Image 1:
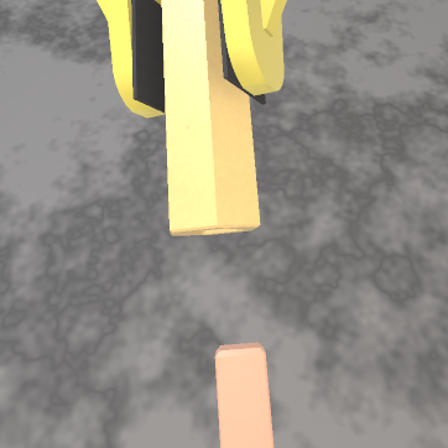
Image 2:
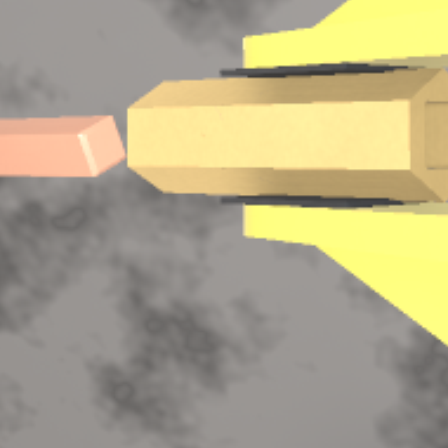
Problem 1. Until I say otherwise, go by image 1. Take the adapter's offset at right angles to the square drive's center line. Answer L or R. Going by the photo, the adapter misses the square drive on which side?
L

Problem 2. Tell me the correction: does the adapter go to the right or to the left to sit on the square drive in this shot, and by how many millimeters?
To the right, 2 millimeters

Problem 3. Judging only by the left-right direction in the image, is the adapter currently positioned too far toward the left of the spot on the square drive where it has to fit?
Yes

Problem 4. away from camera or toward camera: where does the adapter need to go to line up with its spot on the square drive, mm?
away from camera, 3 mm

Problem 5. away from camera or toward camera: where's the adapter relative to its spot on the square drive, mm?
toward camera, 3 mm
